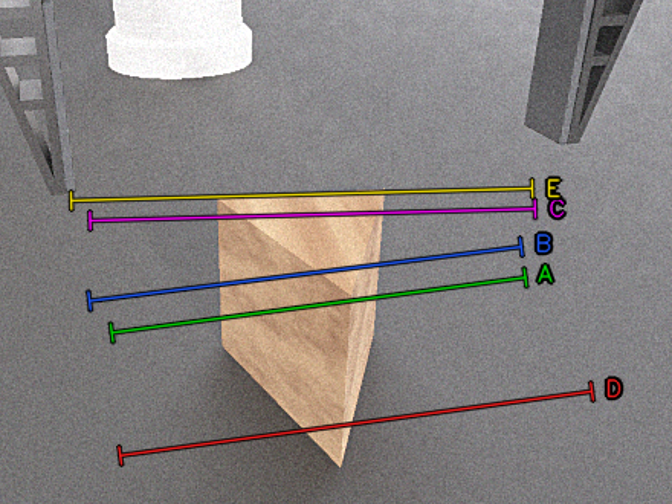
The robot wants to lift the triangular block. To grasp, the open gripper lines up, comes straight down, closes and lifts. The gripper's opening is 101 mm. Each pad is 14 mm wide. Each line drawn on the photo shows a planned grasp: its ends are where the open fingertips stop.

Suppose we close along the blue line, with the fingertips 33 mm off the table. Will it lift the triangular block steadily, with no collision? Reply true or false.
true
